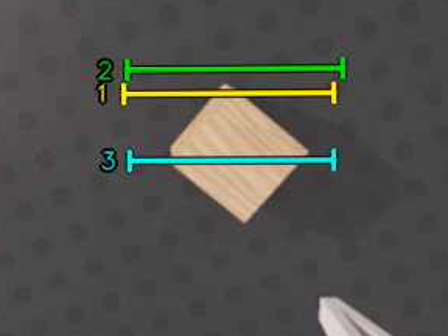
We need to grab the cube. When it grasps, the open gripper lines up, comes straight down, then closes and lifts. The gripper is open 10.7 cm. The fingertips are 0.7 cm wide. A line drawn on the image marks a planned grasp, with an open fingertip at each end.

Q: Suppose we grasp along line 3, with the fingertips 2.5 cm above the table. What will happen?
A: It's held firmly, and lifts cleanly.
